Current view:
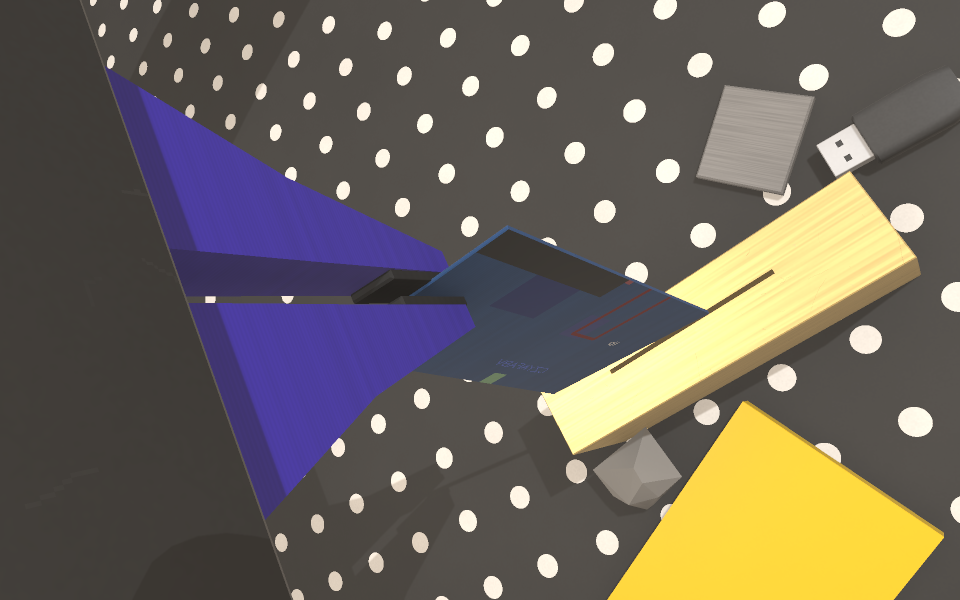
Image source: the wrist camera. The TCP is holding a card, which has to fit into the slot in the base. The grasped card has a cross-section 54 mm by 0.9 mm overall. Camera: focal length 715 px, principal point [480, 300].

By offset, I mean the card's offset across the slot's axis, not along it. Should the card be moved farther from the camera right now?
No

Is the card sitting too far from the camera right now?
Yes

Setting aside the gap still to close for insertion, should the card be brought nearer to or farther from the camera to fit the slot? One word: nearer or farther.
nearer

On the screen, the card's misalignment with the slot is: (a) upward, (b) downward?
(b) downward

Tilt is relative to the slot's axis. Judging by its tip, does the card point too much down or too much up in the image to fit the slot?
down

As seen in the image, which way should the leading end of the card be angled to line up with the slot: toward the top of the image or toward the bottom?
top

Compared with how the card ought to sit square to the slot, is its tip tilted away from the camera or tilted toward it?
Toward it

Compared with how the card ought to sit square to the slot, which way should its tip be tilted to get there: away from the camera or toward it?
Away from the camera

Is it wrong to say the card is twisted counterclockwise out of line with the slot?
Yes

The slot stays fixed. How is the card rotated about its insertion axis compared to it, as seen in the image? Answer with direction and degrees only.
clockwise 5.6 degrees

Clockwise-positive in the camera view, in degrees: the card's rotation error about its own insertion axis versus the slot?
5.6°
